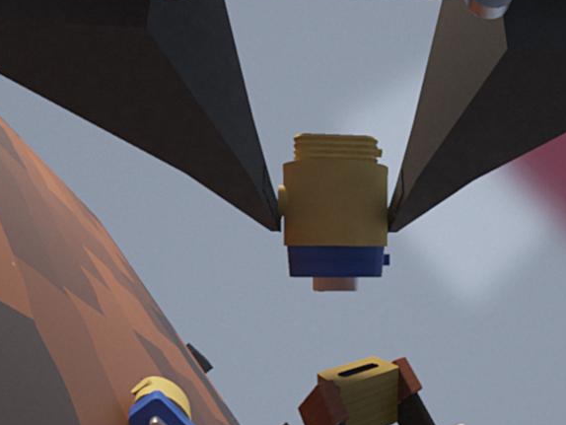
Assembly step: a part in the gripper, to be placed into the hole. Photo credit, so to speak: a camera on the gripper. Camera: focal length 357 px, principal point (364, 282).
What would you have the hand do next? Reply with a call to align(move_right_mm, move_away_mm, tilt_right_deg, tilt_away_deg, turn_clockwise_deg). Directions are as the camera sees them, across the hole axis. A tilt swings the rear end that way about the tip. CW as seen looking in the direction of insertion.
align(8.9, -9.6, 0, -4, -34)
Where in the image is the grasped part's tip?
(336, 290)
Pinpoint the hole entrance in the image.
(358, 369)
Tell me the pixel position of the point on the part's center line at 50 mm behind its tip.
(336, 163)
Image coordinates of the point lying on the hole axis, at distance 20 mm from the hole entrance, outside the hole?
(359, 319)
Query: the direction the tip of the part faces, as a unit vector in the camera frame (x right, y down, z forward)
[-0.01, 1.00, 0.08]
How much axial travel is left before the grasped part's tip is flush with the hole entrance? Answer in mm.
29 mm
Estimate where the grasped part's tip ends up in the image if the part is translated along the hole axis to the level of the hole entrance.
(336, 360)
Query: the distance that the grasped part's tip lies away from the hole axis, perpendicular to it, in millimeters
13 mm
